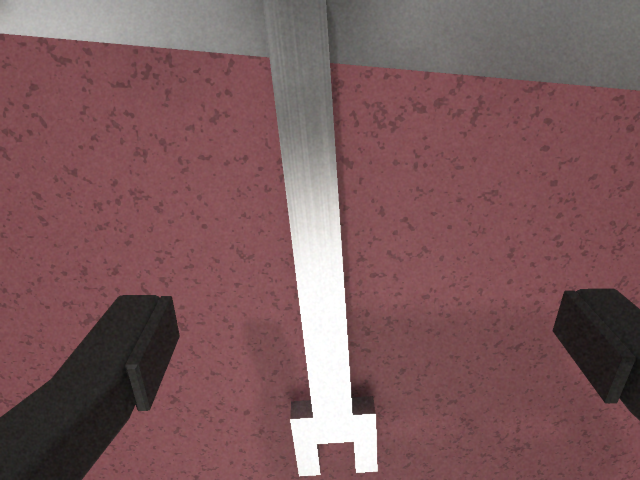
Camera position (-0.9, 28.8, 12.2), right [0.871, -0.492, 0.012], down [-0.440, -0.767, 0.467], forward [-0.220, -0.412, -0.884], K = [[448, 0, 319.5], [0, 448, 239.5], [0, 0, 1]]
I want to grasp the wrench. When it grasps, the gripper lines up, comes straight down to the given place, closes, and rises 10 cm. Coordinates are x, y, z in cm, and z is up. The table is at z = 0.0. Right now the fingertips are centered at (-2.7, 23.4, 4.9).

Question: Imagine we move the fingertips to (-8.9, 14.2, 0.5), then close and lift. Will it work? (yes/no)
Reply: yes

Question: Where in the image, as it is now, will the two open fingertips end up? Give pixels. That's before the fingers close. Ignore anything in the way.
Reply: (226, 468) and (415, 465)
